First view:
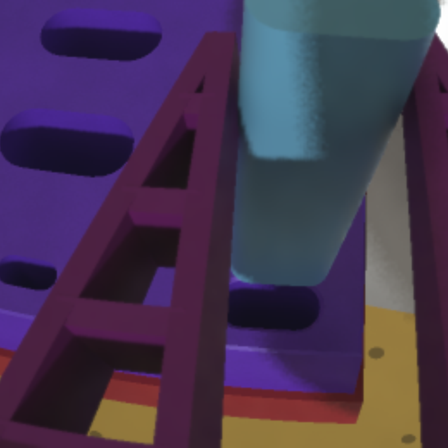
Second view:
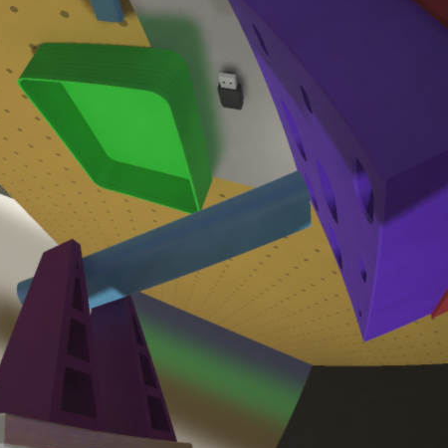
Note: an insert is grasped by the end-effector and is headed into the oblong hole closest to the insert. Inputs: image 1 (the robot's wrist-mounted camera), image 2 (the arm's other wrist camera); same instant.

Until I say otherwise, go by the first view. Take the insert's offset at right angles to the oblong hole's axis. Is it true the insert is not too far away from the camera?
No

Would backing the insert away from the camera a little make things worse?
Yes

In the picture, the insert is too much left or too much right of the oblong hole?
Too much right

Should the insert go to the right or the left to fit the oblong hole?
It should go to the left.

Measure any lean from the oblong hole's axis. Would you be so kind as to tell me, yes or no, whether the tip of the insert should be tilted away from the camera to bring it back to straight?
No

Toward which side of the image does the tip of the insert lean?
Left

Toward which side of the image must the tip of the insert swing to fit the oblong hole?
Right

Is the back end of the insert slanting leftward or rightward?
It slants rightward.

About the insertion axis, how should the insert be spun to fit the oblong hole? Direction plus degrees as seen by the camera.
CW 3°

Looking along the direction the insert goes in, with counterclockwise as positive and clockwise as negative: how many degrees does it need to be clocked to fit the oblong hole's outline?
-3°

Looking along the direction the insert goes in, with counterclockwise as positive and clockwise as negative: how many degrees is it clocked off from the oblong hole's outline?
3°
